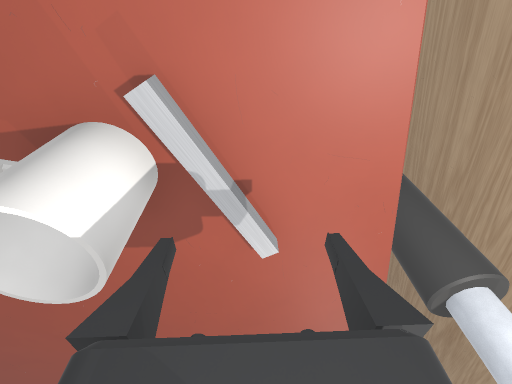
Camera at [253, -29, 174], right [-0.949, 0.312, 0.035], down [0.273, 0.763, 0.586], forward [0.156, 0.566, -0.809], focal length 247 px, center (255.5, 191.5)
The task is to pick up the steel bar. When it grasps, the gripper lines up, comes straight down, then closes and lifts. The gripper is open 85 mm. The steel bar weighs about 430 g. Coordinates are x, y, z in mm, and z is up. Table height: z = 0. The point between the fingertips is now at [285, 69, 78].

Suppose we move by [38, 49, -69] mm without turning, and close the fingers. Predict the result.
It swings in the fingers, since they grip too far from its center of mass.

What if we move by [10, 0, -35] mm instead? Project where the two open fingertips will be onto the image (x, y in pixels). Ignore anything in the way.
[173, 207] and [298, 204]

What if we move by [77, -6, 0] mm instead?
[52, 268] and [196, 263]

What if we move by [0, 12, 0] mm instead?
[184, 256] and [328, 252]

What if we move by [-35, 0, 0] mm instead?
[234, 227] and [390, 223]
